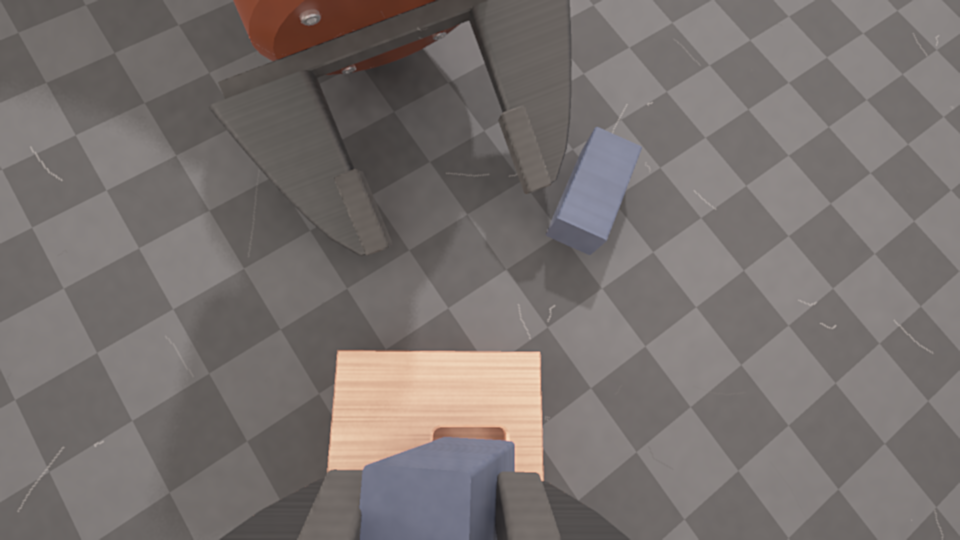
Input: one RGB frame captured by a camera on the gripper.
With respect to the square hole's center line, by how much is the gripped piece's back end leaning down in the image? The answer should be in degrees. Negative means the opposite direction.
1

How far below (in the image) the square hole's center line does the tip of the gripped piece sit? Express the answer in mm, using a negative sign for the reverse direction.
0

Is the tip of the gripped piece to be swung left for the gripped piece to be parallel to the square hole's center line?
Yes

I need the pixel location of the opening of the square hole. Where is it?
(469, 467)

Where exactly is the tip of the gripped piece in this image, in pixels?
(476, 480)

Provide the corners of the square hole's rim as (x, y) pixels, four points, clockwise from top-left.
(432, 427), (506, 427), (507, 508), (430, 509)

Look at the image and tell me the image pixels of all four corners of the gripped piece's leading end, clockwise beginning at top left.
(440, 436), (515, 441), (514, 528), (437, 519)

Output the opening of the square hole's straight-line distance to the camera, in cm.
13.1 cm

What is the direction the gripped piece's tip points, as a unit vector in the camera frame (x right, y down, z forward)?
[0.24, 0.23, 0.94]

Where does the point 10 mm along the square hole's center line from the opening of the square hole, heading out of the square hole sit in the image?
(472, 474)

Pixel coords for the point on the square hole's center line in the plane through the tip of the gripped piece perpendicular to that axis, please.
(475, 482)

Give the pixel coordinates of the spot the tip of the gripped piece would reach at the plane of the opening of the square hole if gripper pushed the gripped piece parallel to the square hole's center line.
(470, 465)
